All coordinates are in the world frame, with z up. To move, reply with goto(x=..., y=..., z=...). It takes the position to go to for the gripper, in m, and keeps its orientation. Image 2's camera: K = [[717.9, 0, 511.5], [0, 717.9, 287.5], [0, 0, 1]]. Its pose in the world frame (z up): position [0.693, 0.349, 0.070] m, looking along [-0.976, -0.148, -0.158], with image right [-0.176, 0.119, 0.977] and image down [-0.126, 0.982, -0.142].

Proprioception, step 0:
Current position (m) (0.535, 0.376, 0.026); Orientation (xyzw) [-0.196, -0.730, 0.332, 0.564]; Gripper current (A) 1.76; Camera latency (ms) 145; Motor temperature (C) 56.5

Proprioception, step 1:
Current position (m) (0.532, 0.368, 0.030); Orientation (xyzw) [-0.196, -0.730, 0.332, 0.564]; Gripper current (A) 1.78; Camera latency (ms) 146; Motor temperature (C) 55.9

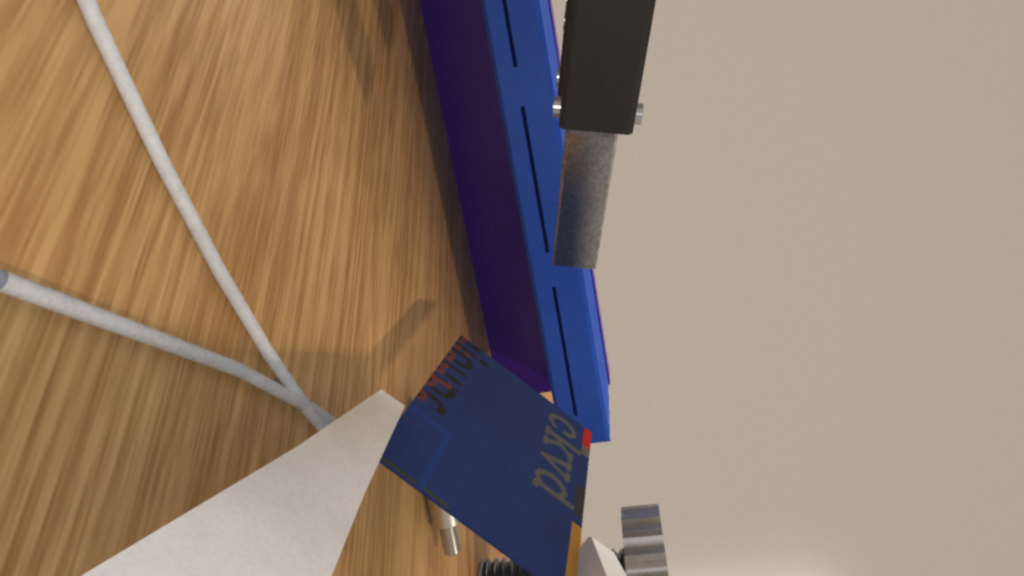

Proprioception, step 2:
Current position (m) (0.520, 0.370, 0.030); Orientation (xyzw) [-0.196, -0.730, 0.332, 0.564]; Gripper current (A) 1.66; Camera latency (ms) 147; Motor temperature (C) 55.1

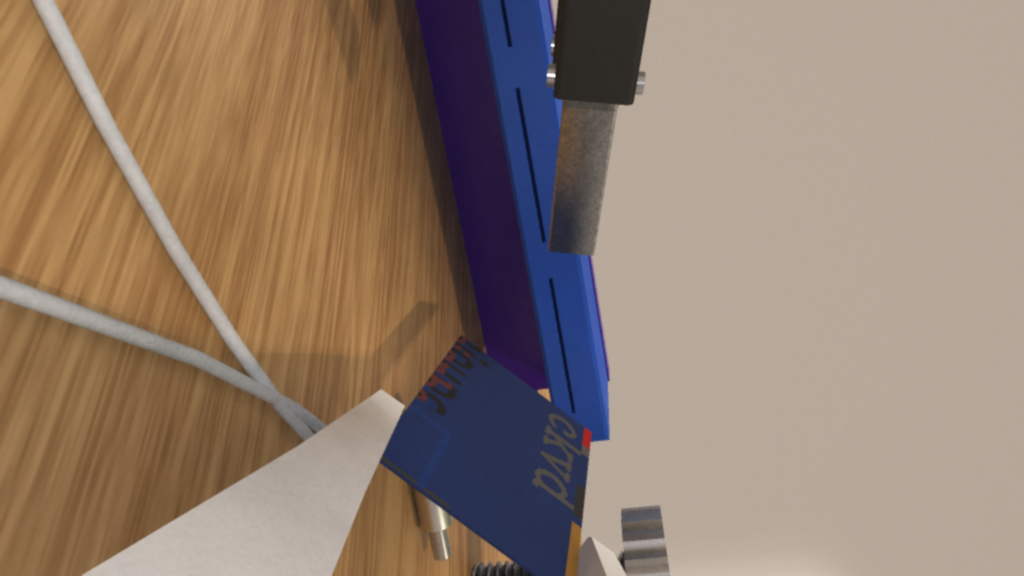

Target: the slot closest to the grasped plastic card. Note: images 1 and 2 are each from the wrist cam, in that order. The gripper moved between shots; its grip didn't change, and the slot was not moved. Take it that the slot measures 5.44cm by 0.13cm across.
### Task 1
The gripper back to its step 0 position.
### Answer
goto(x=0.535, y=0.376, z=0.026)
